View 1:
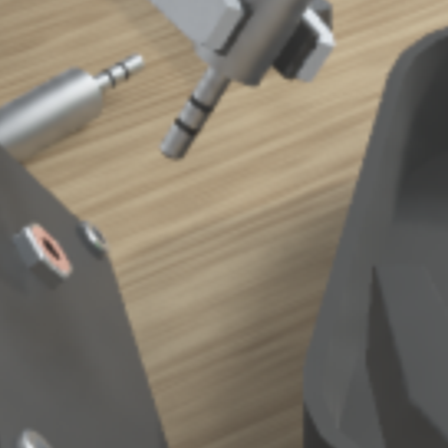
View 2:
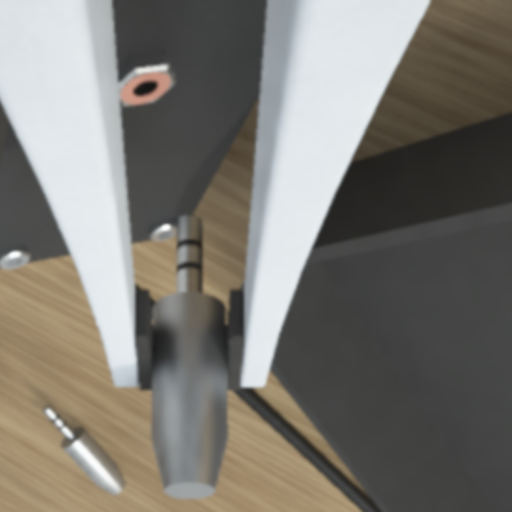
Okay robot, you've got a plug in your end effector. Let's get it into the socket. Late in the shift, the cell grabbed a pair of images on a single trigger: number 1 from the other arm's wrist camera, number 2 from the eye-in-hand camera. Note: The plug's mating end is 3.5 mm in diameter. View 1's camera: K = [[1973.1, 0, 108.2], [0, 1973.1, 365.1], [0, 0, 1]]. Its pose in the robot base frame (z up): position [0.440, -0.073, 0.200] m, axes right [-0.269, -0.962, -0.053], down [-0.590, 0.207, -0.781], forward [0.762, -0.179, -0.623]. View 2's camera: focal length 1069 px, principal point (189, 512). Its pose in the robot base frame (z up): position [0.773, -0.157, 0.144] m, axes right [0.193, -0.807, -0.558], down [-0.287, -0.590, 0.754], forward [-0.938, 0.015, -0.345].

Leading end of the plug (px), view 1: (169, 155)
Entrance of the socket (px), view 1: (50, 249)
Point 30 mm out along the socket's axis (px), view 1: (229, 109)
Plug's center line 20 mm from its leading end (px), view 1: (251, 24)
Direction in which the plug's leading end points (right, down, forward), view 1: [-0.50, 0.77, 0.40]
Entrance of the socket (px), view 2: (145, 88)
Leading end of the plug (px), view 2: (189, 218)
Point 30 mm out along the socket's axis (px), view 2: (212, 284)
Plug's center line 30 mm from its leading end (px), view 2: (189, 422)
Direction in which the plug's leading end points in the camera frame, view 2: [0.00, -0.95, 0.31]
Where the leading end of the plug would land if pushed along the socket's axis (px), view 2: (144, 88)
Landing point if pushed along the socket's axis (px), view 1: (50, 248)

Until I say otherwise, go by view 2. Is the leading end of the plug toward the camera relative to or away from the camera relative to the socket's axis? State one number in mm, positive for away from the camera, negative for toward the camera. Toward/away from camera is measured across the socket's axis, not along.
0

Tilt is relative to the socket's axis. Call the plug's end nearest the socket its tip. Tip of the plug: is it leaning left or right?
Right.

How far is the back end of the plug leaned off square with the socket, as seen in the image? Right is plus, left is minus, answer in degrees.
-16°

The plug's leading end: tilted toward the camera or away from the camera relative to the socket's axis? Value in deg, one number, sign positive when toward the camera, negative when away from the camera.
-12

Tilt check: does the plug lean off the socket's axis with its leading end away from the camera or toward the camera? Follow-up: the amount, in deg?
Away, 12 deg

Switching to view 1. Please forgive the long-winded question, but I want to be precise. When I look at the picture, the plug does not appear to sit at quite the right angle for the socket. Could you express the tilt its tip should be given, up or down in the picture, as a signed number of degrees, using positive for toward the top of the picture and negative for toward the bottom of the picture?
+19°

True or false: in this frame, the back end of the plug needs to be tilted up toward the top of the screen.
False
